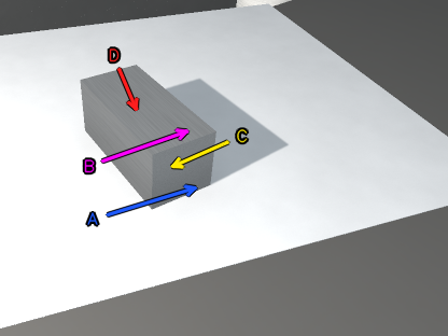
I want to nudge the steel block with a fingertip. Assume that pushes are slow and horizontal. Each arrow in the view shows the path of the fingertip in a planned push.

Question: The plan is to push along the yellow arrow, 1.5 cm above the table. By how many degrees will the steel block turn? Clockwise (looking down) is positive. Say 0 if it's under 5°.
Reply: 29
